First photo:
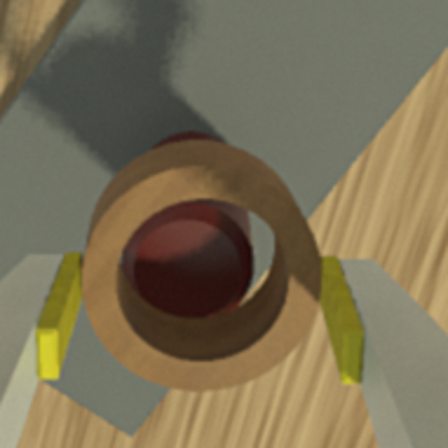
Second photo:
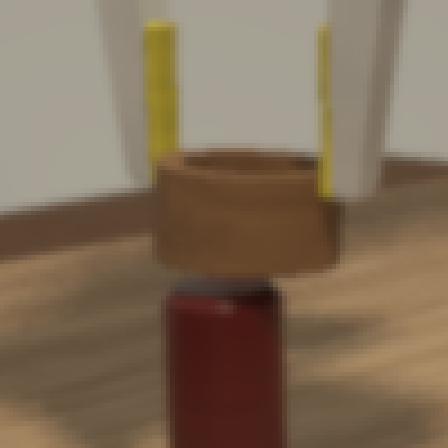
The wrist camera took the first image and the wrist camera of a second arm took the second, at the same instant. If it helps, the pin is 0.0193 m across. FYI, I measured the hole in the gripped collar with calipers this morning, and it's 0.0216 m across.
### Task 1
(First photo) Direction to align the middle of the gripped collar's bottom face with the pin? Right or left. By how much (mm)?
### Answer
left, 1.1 mm
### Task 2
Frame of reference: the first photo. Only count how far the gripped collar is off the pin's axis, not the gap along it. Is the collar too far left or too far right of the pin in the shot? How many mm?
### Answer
Right, 1.1 mm
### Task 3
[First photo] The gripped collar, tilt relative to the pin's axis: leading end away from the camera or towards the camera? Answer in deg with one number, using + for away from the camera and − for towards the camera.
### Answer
2
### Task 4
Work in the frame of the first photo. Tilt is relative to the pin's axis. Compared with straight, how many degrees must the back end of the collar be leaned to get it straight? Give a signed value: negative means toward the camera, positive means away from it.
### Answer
+2°
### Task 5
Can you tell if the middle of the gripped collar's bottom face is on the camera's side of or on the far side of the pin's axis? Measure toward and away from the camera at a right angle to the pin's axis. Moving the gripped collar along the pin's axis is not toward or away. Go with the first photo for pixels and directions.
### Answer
camera's side
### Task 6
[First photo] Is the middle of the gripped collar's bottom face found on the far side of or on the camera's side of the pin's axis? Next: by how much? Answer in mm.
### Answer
camera's side, 5.1 mm
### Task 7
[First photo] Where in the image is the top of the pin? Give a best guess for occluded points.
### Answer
[187, 271]
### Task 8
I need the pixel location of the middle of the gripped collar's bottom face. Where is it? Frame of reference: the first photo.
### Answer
[196, 245]
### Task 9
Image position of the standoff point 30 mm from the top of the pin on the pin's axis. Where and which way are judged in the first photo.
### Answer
[182, 364]
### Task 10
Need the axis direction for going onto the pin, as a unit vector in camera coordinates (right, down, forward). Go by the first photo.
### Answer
[-0.01, -0.32, 0.95]
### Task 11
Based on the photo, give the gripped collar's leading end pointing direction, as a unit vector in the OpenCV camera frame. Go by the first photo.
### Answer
[-0.07, -0.29, 0.96]
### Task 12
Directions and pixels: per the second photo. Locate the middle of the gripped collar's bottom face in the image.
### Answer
[246, 257]
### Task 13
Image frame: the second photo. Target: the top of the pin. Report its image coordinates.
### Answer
[221, 284]
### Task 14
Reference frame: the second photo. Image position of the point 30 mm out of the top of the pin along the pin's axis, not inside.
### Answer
[214, 90]
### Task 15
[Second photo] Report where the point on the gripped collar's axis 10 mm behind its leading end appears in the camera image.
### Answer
[248, 194]
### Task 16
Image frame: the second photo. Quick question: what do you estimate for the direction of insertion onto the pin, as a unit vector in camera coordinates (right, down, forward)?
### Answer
[0.05, 0.96, 0.27]
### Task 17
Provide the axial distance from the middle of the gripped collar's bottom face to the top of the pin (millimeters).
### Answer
3.4 mm
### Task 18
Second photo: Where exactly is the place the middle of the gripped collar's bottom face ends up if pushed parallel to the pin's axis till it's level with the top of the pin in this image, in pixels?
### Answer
[247, 278]
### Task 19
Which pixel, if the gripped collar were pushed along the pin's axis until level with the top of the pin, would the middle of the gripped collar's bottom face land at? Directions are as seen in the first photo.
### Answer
[196, 237]
